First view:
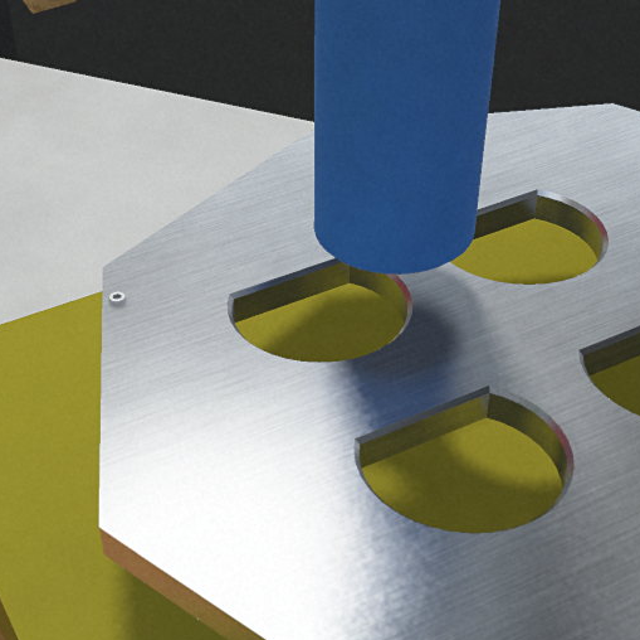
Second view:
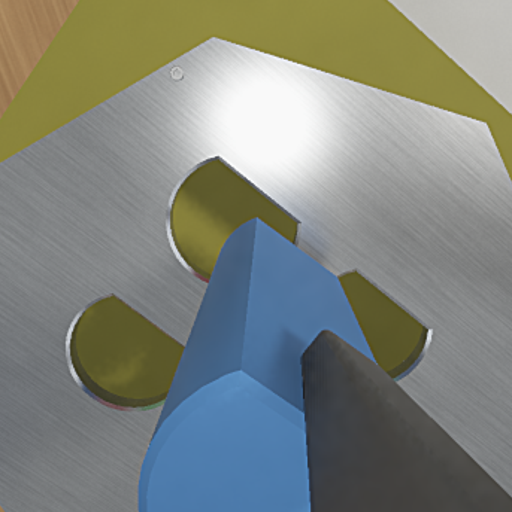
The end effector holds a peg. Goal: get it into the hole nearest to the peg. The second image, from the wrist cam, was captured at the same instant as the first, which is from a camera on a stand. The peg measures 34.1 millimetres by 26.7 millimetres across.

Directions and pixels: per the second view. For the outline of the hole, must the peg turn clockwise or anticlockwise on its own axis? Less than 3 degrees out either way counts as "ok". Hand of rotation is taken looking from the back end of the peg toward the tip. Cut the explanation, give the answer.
ok

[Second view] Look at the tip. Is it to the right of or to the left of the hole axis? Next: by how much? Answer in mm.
12.5 mm right

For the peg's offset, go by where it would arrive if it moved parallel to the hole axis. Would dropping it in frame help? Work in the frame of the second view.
No
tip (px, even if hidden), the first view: (393, 231)
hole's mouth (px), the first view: (319, 302)
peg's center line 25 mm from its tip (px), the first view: (399, 126)
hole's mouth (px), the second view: (233, 223)
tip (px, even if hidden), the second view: (276, 273)
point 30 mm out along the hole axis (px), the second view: (227, 242)
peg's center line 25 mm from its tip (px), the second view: (277, 297)
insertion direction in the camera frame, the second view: [0.00, -0.27, 0.96]
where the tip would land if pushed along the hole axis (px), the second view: (275, 263)
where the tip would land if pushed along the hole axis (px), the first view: (390, 282)
